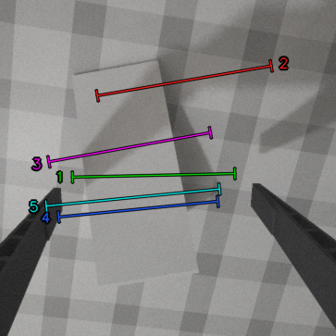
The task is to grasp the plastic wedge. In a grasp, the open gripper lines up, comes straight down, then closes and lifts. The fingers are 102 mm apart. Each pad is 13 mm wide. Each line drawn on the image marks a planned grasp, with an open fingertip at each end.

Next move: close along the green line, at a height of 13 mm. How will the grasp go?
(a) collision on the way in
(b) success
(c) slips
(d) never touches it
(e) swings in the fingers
b
